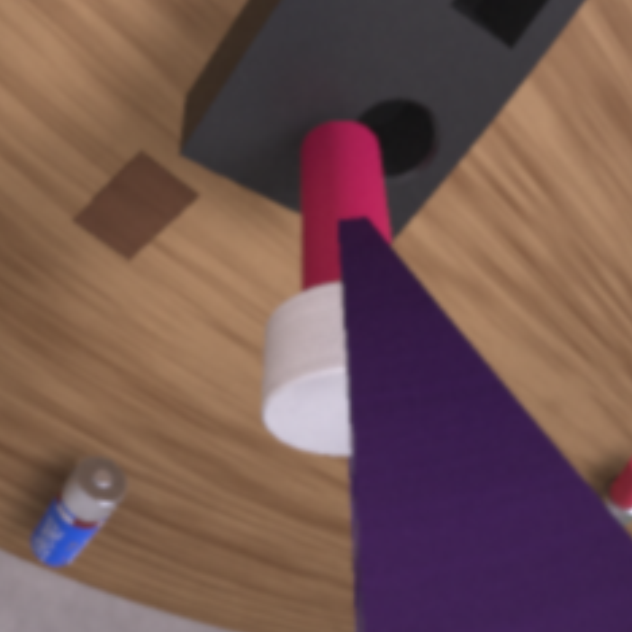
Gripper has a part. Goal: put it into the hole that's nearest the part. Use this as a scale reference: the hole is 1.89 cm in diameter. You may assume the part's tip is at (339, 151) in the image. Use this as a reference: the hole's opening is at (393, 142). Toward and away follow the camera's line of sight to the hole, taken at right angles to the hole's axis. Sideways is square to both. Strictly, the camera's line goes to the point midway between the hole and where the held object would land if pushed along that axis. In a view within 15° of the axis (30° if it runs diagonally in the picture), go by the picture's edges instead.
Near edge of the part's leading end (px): (327, 123)
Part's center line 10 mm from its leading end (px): (342, 184)
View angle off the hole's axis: 33 degrees
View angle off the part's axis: 40 degrees
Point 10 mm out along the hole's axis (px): (404, 167)
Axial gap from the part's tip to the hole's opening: 1.7 mm
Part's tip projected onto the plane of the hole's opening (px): (338, 147)
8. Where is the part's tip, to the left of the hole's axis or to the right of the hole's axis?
Left
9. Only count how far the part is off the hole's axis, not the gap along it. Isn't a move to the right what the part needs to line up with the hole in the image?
Yes
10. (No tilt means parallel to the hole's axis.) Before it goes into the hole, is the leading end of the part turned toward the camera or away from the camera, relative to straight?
toward
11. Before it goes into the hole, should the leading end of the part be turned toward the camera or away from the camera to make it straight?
away
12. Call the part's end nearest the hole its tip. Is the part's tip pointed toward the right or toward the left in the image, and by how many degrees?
Toward the right, 9°
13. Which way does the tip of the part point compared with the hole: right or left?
Right
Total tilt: 11 degrees
